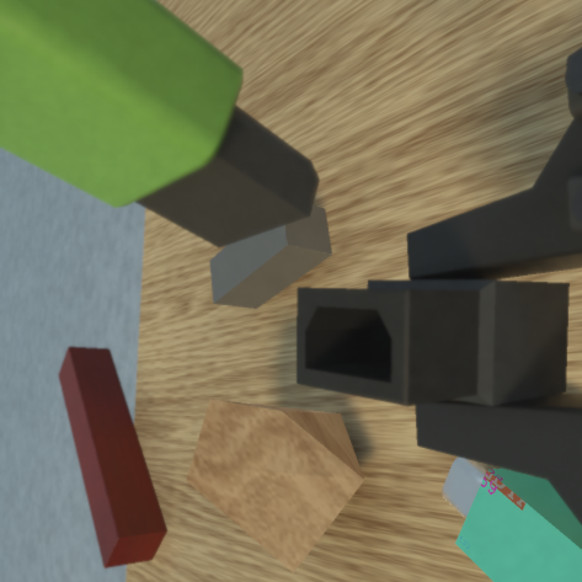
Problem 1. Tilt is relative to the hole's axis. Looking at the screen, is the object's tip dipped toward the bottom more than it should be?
Yes
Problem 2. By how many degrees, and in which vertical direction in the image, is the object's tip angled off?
24° down
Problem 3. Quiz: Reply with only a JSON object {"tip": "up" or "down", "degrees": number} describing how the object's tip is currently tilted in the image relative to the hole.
{"tip": "down", "degrees": 24}
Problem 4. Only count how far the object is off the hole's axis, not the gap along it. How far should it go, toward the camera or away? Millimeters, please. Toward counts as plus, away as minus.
+1 mm
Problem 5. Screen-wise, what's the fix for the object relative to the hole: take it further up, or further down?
Take it further down on the screen.
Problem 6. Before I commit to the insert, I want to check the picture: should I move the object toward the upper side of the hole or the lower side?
Move it toward the lower side in the picture.
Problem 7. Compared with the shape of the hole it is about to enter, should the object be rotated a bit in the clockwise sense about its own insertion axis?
Yes
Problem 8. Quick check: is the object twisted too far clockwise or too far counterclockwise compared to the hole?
counterclockwise
